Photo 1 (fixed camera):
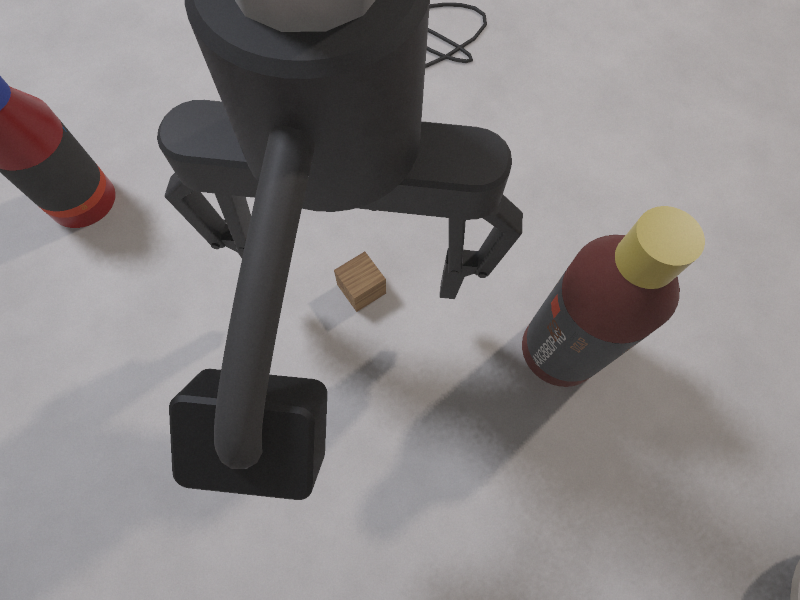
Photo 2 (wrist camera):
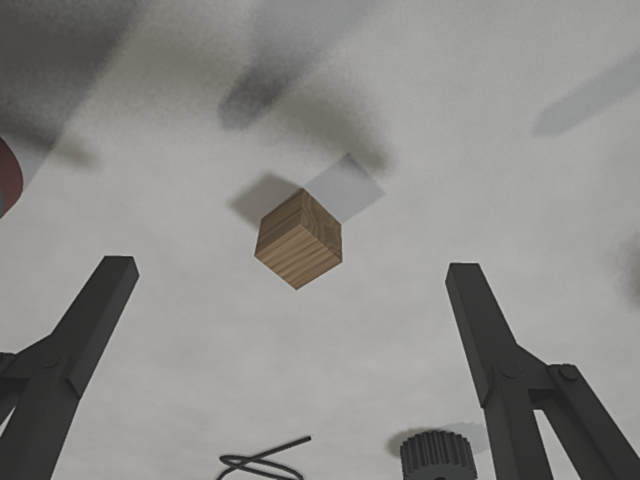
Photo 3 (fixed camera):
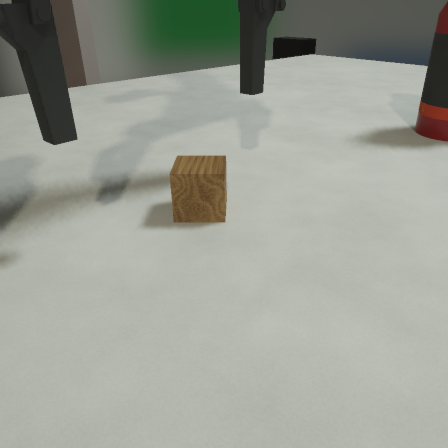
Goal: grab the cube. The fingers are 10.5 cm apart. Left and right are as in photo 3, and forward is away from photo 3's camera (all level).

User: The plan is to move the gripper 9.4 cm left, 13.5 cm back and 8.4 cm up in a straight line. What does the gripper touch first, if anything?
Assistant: The bottle
